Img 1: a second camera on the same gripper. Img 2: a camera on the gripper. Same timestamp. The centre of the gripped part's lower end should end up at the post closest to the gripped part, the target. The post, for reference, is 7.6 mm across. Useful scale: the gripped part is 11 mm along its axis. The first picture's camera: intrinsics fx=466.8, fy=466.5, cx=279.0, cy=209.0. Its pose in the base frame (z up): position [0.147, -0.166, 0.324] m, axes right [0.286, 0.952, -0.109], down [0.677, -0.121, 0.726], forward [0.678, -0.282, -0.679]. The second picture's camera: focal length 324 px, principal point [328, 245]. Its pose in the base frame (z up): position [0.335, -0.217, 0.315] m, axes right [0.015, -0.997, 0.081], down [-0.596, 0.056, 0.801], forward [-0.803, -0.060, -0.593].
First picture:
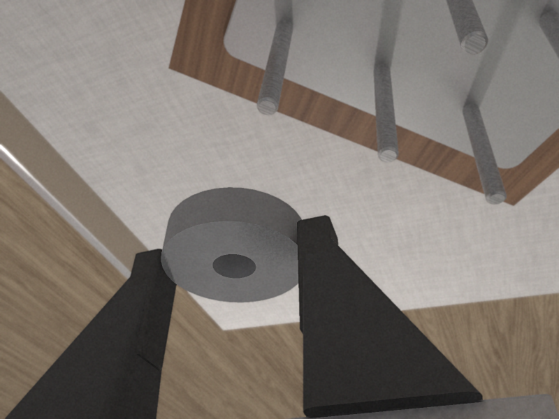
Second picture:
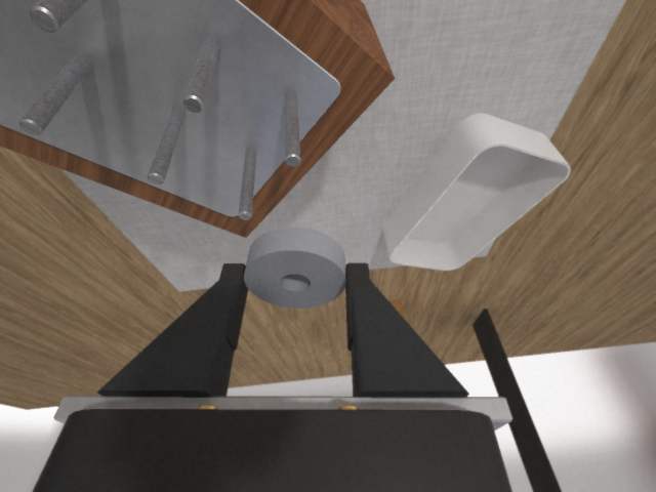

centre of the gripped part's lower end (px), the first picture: [237, 233]
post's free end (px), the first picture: [267, 107]
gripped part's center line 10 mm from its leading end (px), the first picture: [234, 264]
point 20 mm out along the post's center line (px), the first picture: [259, 143]
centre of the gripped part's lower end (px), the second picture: [297, 259]
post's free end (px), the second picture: [292, 161]
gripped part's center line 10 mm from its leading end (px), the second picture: [295, 281]
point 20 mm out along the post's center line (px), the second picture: [293, 190]
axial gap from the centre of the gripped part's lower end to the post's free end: 5.8 cm
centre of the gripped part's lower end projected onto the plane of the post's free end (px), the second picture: [294, 161]
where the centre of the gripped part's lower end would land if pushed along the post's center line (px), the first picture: [265, 108]
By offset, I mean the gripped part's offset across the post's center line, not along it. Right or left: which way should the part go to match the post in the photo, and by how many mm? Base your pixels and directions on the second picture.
Left, 1 mm
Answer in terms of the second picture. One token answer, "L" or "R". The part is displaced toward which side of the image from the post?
R
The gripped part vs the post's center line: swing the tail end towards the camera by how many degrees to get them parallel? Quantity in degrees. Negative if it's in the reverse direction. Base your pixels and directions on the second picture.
-3.8
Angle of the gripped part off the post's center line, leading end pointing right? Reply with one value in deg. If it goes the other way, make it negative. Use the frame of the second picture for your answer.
5.2
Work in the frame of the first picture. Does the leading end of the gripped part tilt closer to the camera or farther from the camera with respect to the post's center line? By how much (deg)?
closer, 1.2°
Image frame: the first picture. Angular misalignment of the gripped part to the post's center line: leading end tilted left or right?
left
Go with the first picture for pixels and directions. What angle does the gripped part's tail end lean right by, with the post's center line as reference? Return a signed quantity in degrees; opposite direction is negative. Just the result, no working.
6.3
